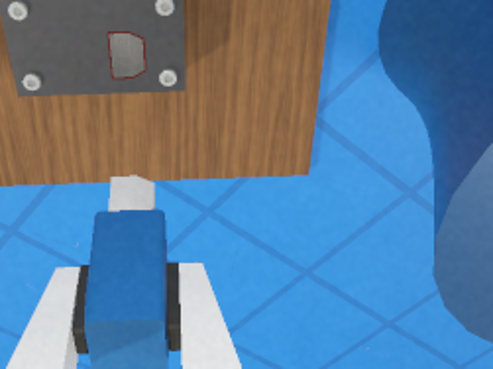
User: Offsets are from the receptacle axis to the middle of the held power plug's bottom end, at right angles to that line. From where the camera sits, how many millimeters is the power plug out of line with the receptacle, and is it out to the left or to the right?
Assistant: 4.2 mm, to the right
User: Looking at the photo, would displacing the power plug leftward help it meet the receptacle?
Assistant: Yes
